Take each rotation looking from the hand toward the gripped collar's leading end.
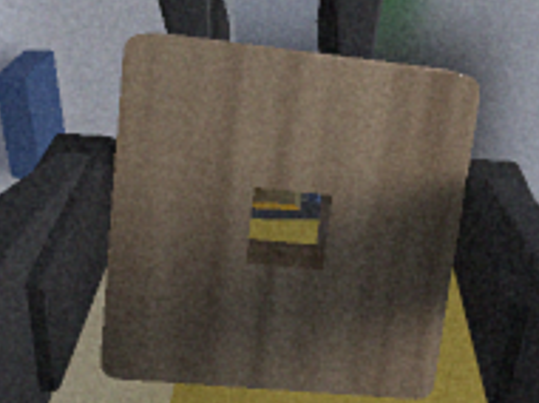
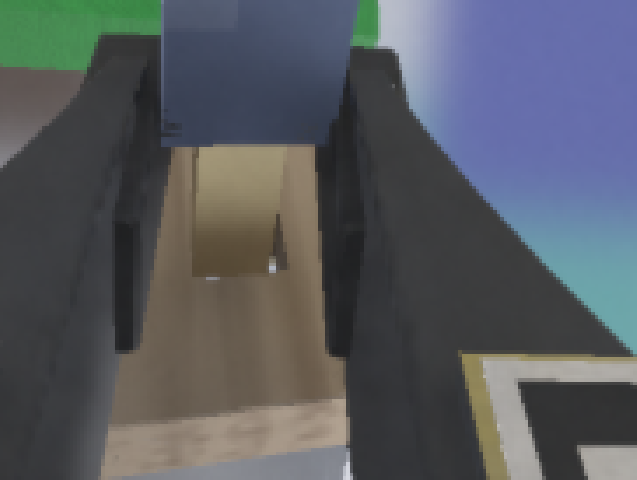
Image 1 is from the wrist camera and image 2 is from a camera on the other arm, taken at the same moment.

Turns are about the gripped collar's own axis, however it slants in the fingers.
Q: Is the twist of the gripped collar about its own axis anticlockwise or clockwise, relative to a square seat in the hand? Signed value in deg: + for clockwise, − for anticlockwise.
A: 3

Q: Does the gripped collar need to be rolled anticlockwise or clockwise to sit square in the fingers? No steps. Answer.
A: anticlockwise

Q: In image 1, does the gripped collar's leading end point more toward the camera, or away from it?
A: away
